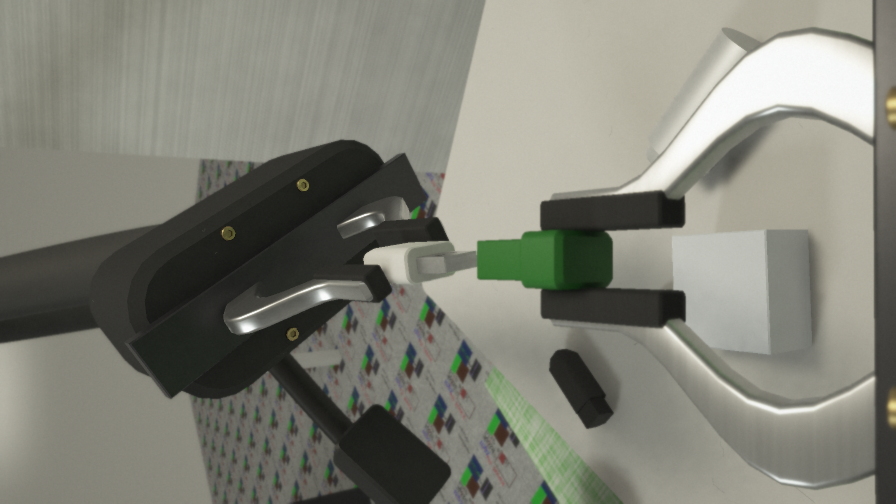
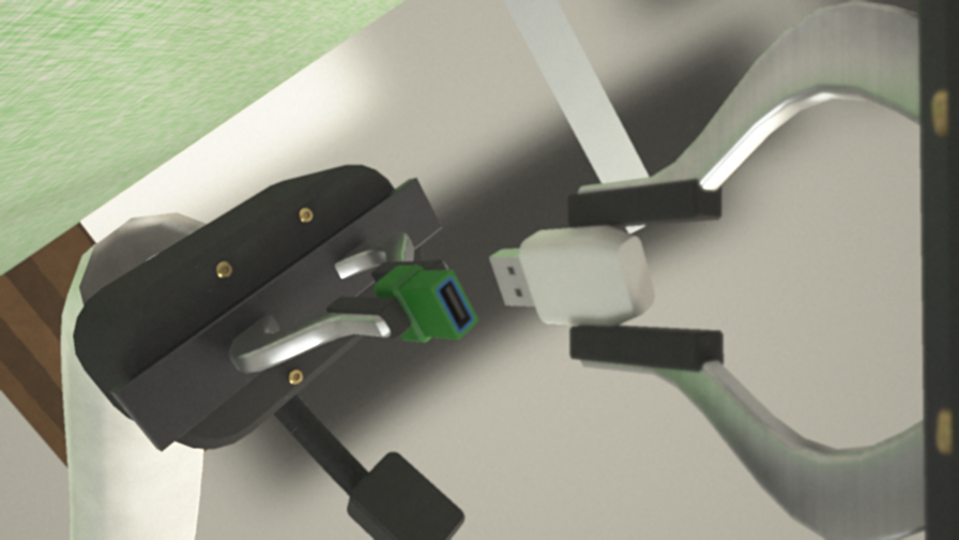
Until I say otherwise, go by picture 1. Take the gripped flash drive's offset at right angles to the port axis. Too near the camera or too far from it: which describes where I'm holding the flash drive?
Too far from it.

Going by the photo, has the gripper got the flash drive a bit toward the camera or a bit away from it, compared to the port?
A bit away from the camera, 8.5 mm.

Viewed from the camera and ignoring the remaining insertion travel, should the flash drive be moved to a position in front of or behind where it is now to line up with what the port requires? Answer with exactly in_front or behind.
in_front
